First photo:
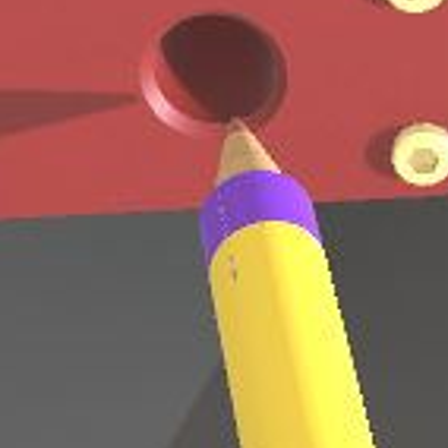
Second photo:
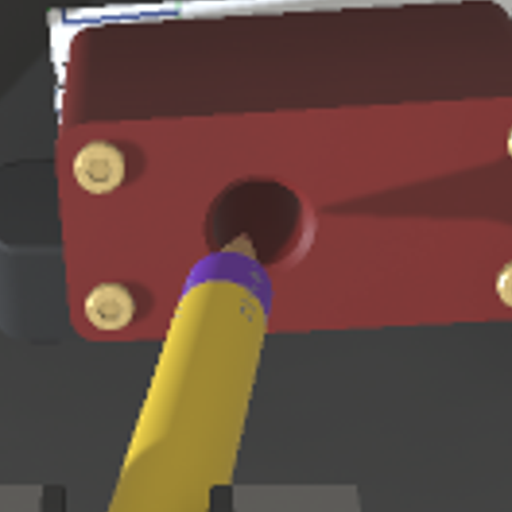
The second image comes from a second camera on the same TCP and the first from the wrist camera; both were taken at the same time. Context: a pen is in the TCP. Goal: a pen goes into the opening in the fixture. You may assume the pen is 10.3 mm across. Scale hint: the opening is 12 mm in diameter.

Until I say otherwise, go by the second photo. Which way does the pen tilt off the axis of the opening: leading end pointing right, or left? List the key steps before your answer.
Leading end at (244, 237)
50 mm back along its center line: (187, 437)
If it were straight, that would be at (272, 433)
The difference has a component of 84.6 px left
At about 10.06 px/mm, that's 84.6 / 10.06 = 8.4 mm
Its rear end leans asin(8.4 / 50) = 10° that way, so its leading end points right
So: Right
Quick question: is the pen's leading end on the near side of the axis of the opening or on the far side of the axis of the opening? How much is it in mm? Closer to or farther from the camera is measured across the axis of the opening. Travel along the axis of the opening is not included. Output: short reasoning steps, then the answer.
The second photo: leading end at (244, 237), opening at (259, 227)
The first photo: leading end at (235, 122), opening at (213, 77)
Let g be the gap along the axis, d the offset away from the second photo's camera, and s the offset to the right in the second photo
s ≈ -2.1 mm
In the second photo it looks 0.8 mm out along the axis: 0.38 g + 0.92 d + 0.01 s = 0.8
In the first photo it looks 3.8 mm out along the axis: 0.53 g - 0.8 d + 0.28 s = 3.8
Solving: g = 5.9 mm, d = -1.6 mm
So: 1.6 mm to the near side
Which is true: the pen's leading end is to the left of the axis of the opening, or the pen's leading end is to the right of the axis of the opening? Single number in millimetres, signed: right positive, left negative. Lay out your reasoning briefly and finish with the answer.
Leading end at (244, 237), opening at (259, 227)
Gap along the axis ≈ 6.0 mm
Pushed straight in, it lands at (242, 218)
Its miss has a component of 16.1 px left
Scale that way ≈ 7.8 px/mm
Offset = 16.1 / 7.8 = 2.1 mm
So: -2.1
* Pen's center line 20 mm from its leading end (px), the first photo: (261, 243)
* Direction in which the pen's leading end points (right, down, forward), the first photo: [-0.16, -0.73, 0.67]
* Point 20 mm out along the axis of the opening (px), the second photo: (270, 292)
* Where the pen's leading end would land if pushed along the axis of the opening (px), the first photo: (238, 87)
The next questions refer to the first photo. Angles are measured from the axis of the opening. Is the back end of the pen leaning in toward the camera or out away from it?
toward
